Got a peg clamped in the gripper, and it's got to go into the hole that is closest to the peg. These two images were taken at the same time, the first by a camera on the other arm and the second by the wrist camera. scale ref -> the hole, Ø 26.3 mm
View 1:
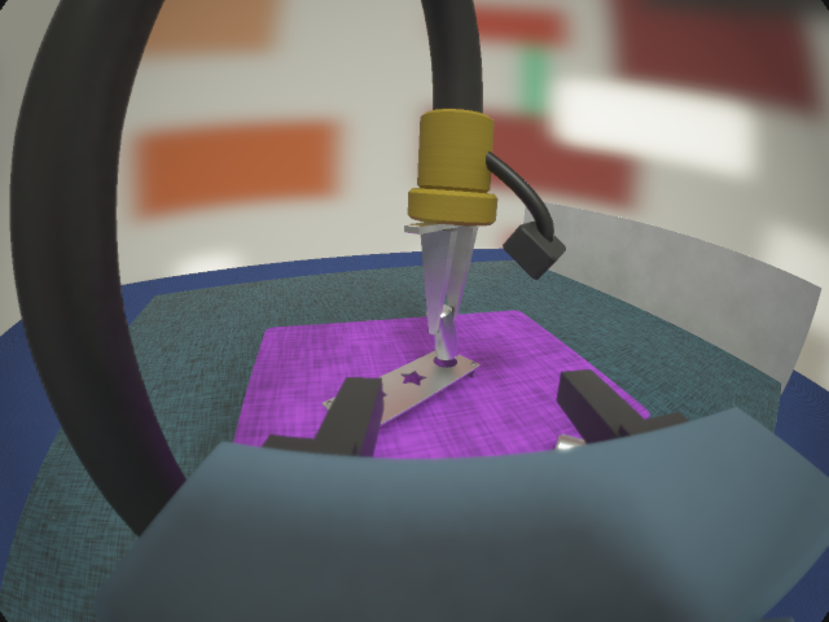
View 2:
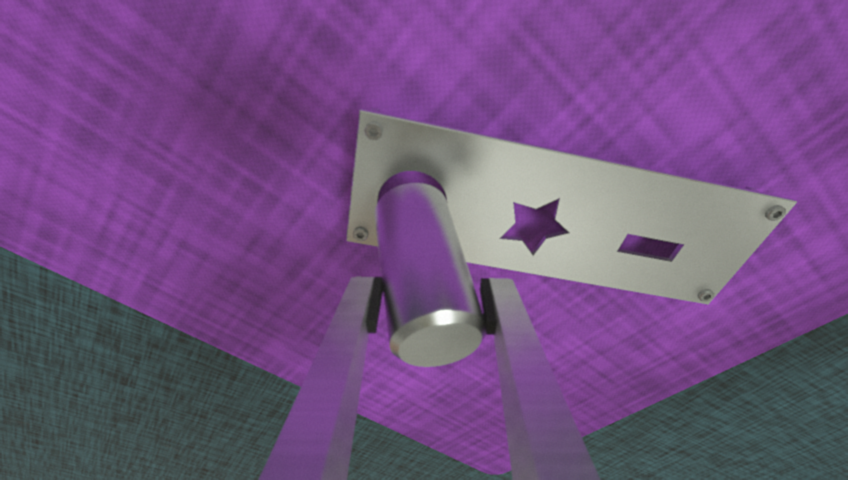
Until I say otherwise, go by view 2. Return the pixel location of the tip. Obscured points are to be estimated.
(410, 209)

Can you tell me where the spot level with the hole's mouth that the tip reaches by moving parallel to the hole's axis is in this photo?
(411, 196)

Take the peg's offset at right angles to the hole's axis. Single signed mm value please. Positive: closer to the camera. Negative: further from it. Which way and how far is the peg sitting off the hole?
2.8

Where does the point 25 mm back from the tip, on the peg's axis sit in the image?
(422, 262)

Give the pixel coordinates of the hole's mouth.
(412, 203)

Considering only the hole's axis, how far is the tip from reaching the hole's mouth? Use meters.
0.0091 m

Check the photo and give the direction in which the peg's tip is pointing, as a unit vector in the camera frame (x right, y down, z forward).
[-0.17, -0.71, 0.69]

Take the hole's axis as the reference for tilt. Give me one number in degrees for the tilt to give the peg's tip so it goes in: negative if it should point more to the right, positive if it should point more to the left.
-12°

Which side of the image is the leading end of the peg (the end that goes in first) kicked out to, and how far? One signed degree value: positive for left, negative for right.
12°

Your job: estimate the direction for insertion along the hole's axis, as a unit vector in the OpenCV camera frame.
[0.02, -0.57, 0.82]

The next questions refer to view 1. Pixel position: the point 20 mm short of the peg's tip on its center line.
(445, 338)

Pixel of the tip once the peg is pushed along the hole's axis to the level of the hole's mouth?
(447, 361)

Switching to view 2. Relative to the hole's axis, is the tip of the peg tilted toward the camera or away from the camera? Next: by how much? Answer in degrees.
Toward, 10°

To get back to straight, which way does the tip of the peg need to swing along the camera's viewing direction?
Away from the camera

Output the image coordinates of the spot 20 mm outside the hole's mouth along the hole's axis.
(409, 232)

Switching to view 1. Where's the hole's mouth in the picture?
(445, 361)

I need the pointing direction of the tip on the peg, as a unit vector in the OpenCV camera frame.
[0.23, 0.88, 0.42]

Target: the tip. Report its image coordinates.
(448, 354)

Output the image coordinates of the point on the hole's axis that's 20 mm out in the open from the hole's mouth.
(447, 344)

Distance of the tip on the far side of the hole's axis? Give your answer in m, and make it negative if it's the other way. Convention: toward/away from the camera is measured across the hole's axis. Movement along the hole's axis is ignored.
-0.0012
